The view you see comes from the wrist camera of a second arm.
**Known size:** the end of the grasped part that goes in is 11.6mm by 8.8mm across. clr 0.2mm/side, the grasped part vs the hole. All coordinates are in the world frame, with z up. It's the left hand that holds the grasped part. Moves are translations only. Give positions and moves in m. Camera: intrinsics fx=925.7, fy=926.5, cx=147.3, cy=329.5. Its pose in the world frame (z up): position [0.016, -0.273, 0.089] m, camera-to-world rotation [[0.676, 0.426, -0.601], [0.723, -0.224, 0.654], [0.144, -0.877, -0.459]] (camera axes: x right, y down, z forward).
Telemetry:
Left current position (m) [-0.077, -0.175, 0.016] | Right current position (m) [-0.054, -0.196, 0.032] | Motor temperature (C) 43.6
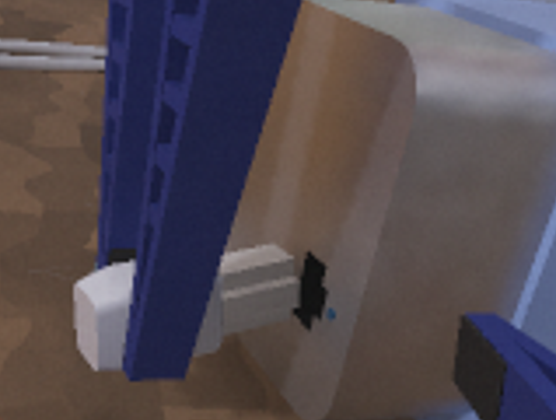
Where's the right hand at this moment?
[-0.054, -0.196, 0.032]
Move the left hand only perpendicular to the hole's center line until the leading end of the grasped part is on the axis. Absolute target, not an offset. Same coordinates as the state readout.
[-0.072, -0.178, 0.017]
